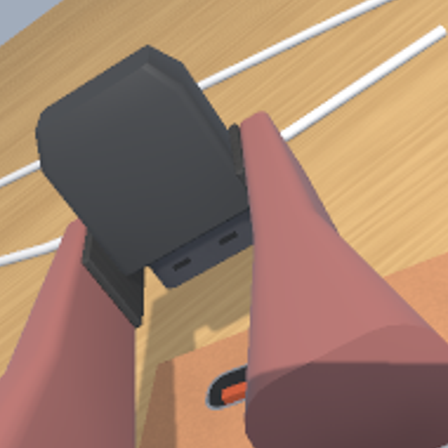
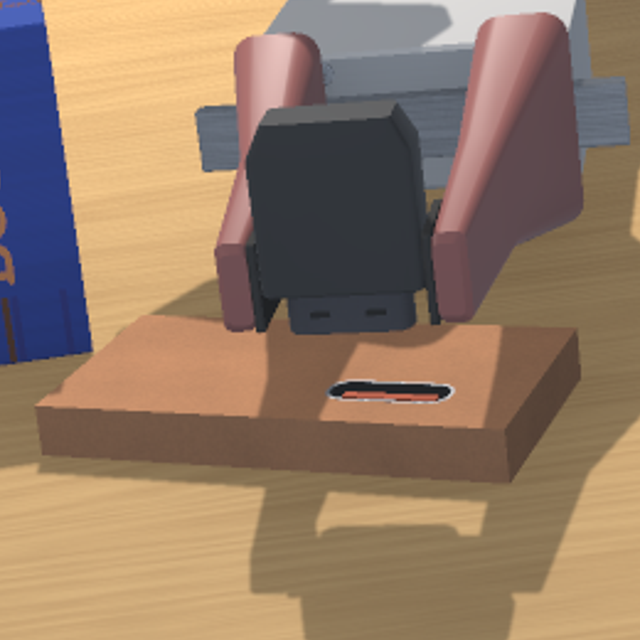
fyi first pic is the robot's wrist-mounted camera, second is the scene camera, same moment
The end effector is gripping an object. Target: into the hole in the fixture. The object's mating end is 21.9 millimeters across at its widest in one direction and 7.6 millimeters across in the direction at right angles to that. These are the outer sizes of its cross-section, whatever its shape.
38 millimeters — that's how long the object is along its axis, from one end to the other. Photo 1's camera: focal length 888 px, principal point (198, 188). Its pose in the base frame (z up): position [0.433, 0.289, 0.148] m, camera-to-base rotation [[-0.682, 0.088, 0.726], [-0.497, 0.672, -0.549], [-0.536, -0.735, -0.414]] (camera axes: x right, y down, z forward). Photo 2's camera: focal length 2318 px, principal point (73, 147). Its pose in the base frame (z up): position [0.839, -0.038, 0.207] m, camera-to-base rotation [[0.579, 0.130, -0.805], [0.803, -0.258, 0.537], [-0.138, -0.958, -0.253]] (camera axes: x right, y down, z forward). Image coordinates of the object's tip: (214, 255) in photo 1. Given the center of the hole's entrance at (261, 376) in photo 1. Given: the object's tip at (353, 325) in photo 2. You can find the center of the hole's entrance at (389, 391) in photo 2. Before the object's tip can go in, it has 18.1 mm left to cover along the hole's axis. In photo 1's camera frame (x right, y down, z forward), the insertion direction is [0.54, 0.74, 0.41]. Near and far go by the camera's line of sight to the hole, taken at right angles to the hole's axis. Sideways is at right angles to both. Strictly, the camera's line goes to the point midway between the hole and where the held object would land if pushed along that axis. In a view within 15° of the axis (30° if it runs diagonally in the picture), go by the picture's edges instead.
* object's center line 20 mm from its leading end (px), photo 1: (153, 172)
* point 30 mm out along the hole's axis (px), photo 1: (168, 256)
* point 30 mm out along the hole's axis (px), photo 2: (372, 233)
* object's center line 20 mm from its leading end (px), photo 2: (340, 216)
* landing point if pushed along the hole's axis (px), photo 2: (364, 422)
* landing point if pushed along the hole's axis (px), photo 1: (265, 322)
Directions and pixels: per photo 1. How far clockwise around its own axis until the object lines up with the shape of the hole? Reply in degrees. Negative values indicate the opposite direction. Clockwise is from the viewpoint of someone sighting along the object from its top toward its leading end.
11
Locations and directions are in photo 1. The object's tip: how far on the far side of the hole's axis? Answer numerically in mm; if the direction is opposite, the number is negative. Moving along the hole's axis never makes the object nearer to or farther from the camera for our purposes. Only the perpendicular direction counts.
12.8
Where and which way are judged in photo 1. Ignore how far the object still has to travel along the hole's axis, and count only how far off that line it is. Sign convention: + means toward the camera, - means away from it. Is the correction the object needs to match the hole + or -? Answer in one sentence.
The correction is +.
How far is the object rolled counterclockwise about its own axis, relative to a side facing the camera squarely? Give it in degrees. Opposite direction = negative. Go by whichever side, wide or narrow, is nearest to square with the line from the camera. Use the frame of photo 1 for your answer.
-15
